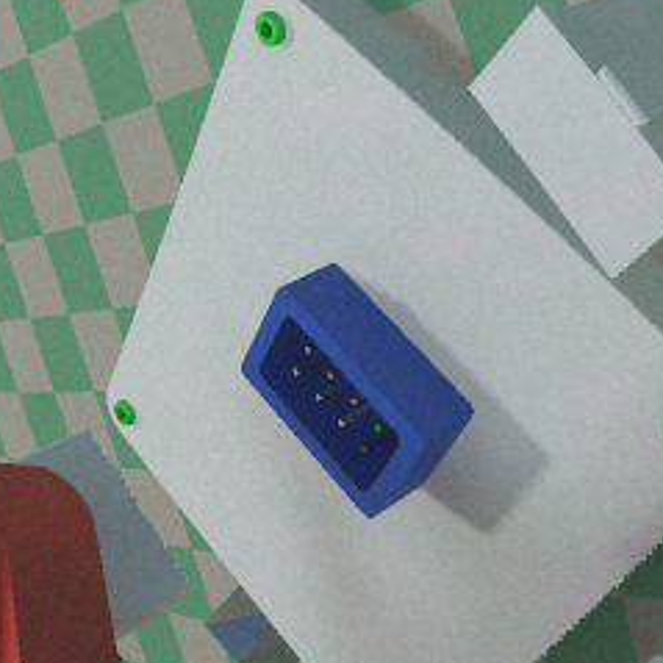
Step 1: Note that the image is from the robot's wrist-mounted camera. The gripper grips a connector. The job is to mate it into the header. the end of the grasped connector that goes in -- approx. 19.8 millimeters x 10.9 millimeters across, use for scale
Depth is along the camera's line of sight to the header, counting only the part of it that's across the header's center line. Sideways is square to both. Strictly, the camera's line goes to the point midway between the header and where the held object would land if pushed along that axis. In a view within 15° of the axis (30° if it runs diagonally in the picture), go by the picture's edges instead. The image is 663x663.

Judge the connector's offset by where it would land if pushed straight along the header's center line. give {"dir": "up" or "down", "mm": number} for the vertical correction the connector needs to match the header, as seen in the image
{"dir": "up", "mm": 1.1}
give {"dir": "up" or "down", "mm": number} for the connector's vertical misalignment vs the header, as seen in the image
{"dir": "down", "mm": 1.1}
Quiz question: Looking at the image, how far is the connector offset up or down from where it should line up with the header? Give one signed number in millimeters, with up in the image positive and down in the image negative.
-1.1 mm
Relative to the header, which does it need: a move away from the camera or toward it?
toward
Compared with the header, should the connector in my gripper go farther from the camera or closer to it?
It should go closer to the camera.
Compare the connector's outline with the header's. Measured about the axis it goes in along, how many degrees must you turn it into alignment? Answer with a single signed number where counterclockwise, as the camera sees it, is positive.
+8 degrees
